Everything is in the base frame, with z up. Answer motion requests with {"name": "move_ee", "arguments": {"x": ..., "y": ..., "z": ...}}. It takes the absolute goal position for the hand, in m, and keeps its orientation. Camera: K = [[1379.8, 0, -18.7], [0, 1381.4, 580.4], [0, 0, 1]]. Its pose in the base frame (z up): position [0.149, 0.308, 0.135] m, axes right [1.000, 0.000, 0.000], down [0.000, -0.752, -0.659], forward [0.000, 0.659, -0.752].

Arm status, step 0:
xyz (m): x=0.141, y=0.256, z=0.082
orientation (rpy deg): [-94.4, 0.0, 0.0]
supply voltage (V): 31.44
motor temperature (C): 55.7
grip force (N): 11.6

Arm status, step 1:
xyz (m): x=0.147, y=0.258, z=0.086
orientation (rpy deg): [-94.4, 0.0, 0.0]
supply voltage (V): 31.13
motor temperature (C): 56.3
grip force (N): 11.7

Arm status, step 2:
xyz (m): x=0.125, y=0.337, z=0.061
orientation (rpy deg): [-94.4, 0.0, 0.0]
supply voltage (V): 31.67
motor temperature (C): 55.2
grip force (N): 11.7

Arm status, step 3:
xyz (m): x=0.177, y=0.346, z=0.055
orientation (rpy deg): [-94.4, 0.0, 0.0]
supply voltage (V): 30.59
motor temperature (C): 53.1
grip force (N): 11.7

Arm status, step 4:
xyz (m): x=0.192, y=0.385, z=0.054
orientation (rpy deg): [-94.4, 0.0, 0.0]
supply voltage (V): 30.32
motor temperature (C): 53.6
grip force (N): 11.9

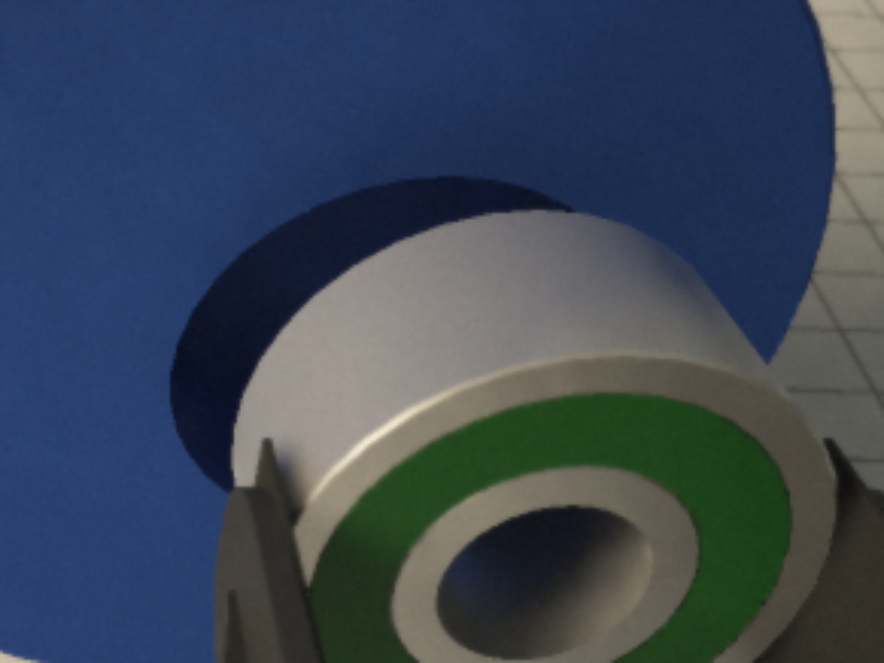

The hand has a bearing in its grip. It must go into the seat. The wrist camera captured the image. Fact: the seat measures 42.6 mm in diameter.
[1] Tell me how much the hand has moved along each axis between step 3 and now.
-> x=0.015, y=0.039, z=-0.001
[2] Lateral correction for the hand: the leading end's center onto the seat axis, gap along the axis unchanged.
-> {"name": "move_ee", "arguments": {"x": 0.188, "y": 0.385, "z": 0.050}}
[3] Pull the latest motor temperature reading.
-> 53.6 C
